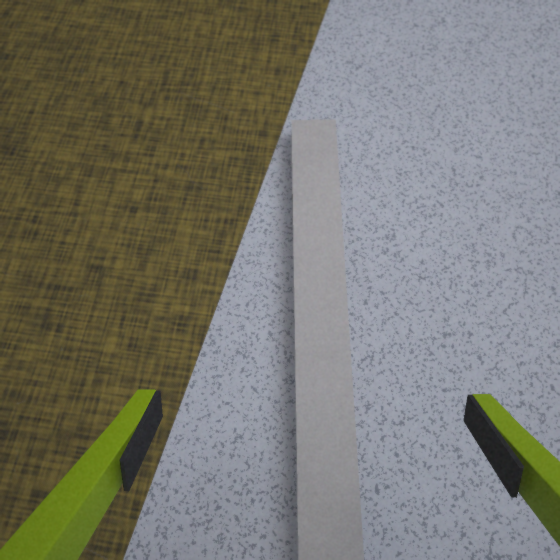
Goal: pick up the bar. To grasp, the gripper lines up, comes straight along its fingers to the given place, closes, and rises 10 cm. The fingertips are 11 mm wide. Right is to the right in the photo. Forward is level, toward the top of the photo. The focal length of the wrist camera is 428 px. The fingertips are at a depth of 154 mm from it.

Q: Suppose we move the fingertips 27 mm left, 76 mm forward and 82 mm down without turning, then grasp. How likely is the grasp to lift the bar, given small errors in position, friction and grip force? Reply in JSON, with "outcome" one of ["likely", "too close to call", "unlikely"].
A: {"outcome": "too close to call"}
